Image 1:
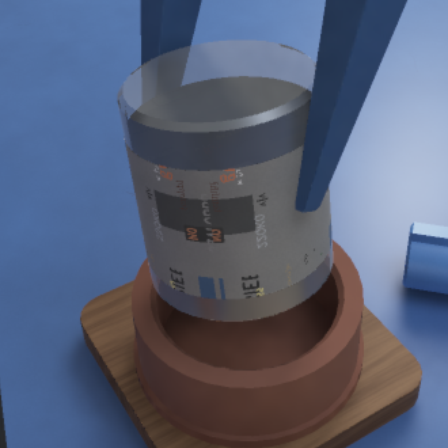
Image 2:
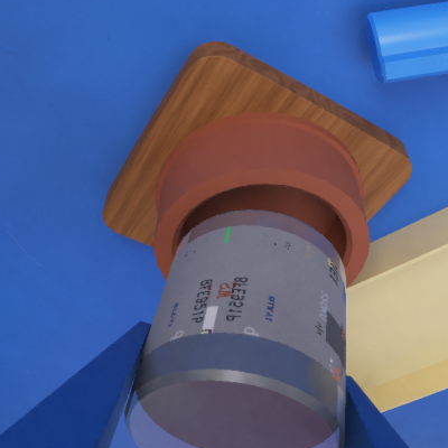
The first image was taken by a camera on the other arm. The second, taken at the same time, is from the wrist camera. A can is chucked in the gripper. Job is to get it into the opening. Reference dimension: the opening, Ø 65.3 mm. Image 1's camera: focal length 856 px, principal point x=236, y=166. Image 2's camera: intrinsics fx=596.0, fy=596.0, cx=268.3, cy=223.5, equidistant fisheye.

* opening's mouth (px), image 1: x=247, y=290
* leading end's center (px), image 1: x=242, y=265
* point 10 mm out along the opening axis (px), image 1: x=246, y=271
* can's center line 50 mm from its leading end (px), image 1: x=226, y=139
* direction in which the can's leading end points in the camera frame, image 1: [0.10, 0.86, 0.50]
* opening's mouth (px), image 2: x=262, y=253
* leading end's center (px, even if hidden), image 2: x=259, y=277
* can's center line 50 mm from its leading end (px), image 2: x=241, y=384
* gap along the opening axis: 12.2 mm
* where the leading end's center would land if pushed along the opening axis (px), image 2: x=257, y=253
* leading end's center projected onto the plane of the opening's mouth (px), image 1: x=242, y=288
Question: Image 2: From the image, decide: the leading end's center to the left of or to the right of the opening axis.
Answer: left
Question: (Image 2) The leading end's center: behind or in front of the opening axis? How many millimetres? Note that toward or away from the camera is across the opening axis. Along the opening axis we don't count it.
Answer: in front, 0.4 mm
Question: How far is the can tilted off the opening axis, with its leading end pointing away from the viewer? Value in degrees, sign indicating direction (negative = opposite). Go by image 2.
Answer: +7
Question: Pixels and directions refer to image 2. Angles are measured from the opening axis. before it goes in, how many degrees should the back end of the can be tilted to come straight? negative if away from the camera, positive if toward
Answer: -7°
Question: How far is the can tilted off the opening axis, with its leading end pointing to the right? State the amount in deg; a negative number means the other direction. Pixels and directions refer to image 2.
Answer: +8
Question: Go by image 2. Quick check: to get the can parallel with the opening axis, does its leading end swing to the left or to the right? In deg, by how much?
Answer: left, 8°
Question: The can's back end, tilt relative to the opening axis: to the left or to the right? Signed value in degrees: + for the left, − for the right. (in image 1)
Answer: +4
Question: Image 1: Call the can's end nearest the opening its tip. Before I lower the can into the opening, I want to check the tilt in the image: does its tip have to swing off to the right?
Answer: No
